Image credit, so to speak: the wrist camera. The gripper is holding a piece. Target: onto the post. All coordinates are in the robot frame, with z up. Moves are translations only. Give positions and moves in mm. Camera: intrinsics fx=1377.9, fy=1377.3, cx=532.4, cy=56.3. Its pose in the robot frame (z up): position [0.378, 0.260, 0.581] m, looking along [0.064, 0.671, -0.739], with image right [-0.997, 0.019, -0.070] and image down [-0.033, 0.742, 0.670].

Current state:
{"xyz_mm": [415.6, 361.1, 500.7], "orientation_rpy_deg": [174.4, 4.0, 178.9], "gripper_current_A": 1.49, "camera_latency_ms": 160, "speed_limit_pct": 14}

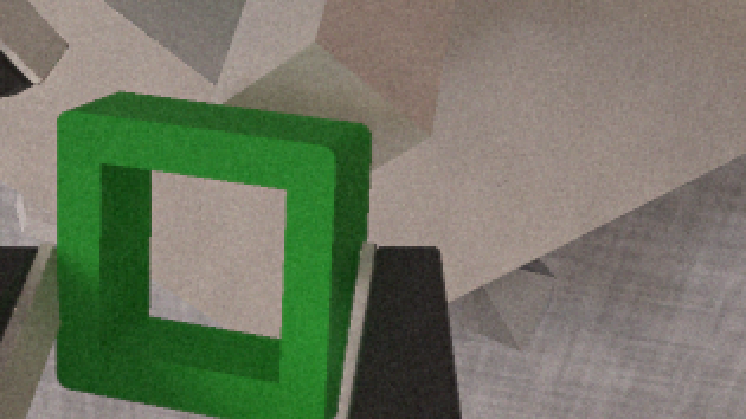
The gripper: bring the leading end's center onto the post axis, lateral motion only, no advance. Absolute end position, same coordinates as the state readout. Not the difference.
[410.1, 359.9, 500.7]
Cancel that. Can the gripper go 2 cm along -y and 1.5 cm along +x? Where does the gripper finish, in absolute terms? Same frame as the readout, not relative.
[430.6, 341.1, 500.7]
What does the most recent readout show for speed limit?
14%
